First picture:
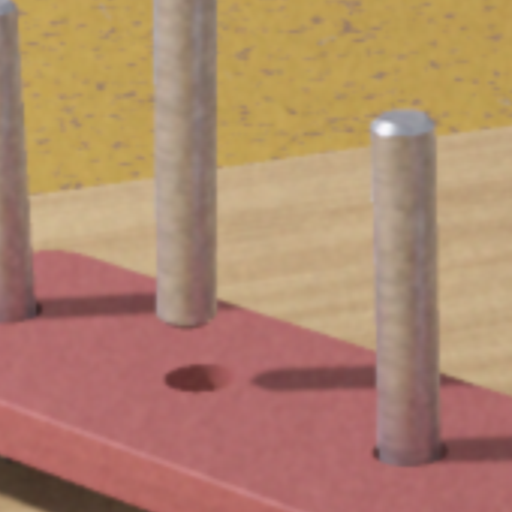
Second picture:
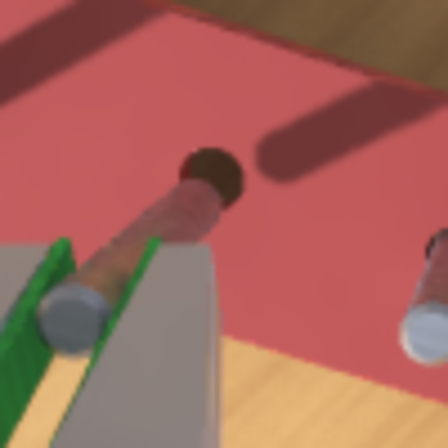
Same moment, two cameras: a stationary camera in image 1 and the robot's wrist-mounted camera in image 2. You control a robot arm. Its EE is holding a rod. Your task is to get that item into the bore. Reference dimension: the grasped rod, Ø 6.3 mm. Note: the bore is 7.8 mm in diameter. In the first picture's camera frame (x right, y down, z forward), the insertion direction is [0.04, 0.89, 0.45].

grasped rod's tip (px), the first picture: (187, 320)
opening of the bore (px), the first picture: (200, 378)
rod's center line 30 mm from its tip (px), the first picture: (185, 46)
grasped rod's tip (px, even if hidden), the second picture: (195, 205)
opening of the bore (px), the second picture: (211, 179)
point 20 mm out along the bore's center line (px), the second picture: (169, 211)
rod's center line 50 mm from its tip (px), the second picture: (80, 317)
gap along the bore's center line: 7.1 mm
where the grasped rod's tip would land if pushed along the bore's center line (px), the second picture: (209, 194)
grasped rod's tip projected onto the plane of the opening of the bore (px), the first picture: (190, 383)
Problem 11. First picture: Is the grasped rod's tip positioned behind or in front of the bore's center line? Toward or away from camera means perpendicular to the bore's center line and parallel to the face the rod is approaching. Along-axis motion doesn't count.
in front
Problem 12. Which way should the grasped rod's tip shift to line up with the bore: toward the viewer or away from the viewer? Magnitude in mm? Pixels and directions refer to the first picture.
away, 1.4 mm
